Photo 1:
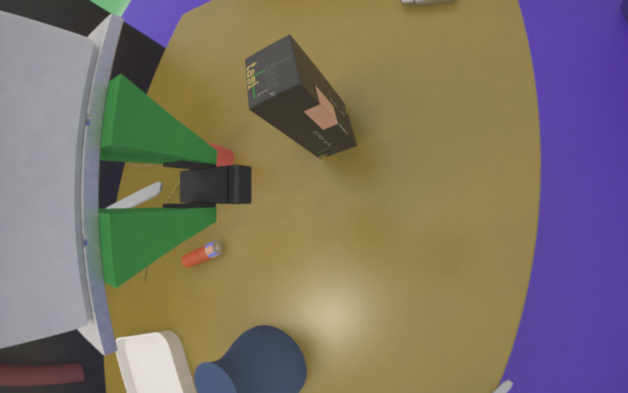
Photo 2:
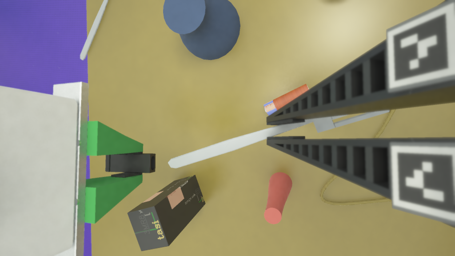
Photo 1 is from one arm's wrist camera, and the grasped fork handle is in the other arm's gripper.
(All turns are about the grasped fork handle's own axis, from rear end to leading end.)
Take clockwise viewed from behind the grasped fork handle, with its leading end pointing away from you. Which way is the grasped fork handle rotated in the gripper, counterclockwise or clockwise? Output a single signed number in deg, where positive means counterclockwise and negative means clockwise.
29.4
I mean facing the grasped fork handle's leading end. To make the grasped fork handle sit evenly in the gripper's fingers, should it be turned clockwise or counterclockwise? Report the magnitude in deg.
29.4° counterclockwise
